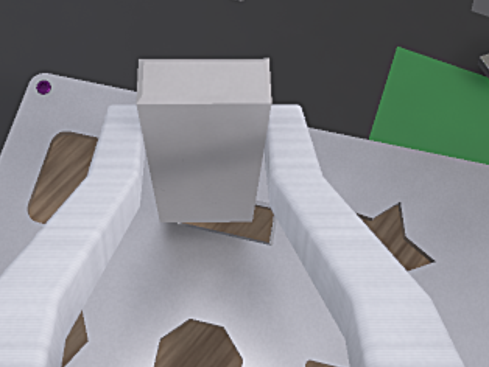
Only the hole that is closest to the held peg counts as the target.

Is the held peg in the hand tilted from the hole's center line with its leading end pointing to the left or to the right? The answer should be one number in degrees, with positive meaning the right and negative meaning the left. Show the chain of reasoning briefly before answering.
Leading end at (205, 206)
50 mm back along its center line: (204, 140)
If it were straight, that would be at (206, 141)
The difference has a component of 2.1 px to the left
At about 4.24 px/mm, that's 2.1 / 4.24 = 0.5 mm
Its back end leans asin(0.5 / 50) = 1° that way, so its leading end points to the right
Answer: 1
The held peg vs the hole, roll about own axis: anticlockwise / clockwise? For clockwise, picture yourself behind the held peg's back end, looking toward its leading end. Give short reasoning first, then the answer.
Across its leading end, its midline runs from (164, 206) to (247, 205)
Matched to the hole, that would run from (165, 197) to (246, 215)
So it's rolled about 13° anticlockwise
Answer: anticlockwise
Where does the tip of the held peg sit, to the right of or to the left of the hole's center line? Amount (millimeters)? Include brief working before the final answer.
Leading end at (205, 206), hole at (228, 214)
Gap along the axis ≈ 7.7 mm
Pushed straight in, it lands at (205, 213)
Its miss has a component of 22.8 px to the left
Scale that way ≈ 3.31 px/mm
Offset = 22.8 / 3.31 = 6.9 mm
Answer: 6.9 mm left
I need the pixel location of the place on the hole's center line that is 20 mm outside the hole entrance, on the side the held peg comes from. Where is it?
(230, 193)
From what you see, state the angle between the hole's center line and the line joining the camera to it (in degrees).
16
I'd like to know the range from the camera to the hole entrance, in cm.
22.7 cm
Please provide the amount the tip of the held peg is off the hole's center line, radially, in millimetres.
6.9
